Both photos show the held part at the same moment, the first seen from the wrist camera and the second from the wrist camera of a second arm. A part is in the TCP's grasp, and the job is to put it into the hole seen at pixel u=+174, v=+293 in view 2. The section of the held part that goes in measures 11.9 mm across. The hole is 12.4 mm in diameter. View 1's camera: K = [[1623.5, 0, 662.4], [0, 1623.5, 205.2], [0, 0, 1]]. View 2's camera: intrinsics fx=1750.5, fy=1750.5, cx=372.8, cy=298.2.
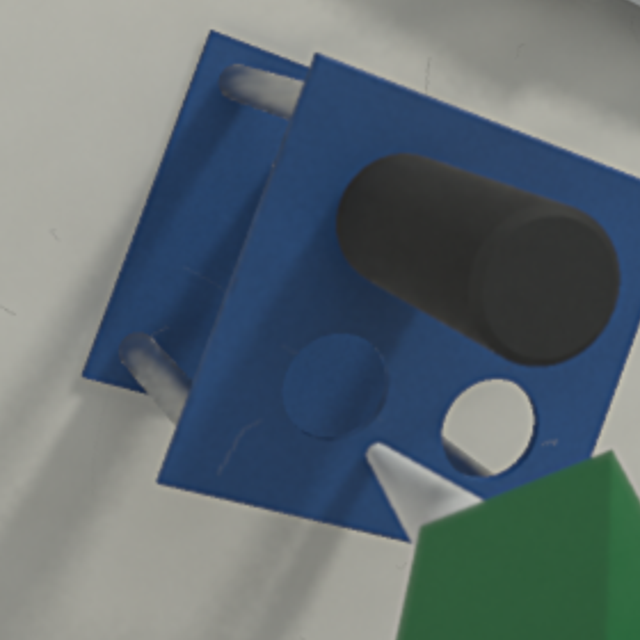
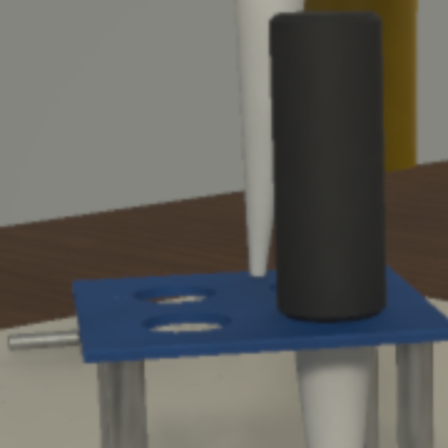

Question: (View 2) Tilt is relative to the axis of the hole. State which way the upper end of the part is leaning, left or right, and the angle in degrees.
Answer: Right, 4 degrees
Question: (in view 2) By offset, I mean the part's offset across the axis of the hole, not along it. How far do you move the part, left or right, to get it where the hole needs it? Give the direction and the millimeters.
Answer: 12.6 mm left
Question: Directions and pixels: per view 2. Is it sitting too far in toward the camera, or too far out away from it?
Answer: Too far out away from it
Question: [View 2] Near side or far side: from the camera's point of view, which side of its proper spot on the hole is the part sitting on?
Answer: Far side
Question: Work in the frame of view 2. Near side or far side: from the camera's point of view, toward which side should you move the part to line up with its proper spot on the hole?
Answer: Near side
